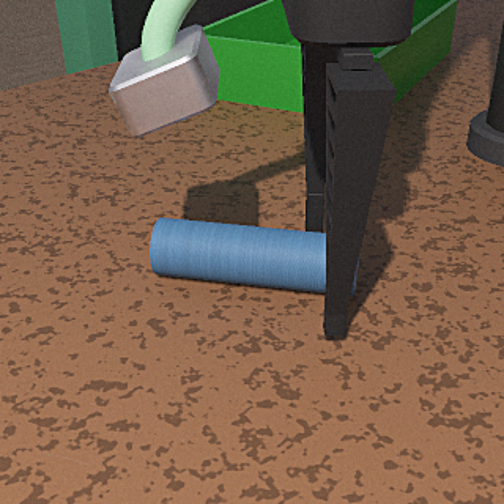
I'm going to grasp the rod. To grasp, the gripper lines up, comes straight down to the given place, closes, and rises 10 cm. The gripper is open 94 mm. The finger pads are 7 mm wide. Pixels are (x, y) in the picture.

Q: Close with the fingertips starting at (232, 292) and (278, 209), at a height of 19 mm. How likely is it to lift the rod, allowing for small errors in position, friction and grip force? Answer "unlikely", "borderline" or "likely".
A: borderline
